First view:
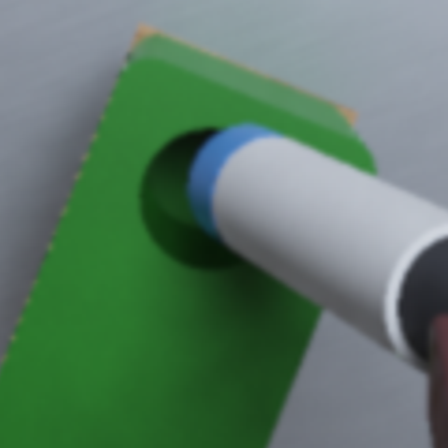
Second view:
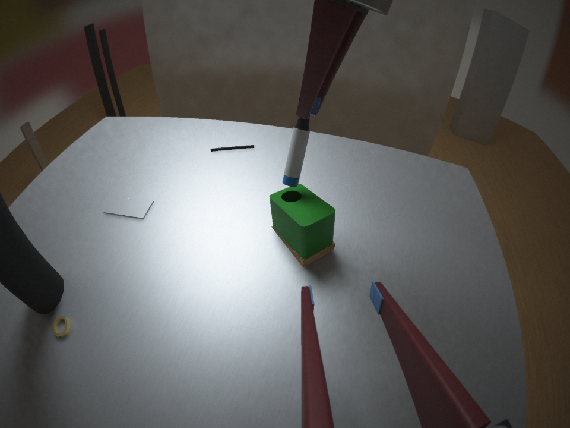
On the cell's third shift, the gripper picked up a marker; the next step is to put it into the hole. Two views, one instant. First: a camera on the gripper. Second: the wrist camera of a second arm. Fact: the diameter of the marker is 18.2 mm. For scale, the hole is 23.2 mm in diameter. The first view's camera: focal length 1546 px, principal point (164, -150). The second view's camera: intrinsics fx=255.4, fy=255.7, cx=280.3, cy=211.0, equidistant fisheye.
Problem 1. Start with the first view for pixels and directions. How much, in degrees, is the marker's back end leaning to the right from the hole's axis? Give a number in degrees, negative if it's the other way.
22
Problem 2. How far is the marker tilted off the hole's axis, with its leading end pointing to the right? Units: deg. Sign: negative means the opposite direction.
-22
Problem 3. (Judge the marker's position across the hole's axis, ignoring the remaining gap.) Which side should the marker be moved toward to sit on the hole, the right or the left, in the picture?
left
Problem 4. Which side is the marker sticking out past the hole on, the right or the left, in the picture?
right
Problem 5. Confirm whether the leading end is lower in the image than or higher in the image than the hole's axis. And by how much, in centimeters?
0.47 cm higher
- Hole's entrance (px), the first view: (209, 198)
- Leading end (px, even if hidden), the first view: (241, 182)
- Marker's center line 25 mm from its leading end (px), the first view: (312, 221)
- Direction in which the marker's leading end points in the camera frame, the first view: [-0.35, -0.02, 0.94]
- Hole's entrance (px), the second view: (291, 196)
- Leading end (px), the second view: (290, 184)
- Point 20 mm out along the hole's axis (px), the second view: (290, 181)
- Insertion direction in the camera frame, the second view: [0.07, 0.79, 0.61]
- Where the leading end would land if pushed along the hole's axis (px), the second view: (290, 193)
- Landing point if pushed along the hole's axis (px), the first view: (238, 170)
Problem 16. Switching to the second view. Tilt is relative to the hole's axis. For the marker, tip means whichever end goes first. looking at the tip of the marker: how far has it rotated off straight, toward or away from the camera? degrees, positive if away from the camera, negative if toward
-16°
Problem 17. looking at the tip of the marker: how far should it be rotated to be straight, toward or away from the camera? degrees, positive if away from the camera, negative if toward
+16°
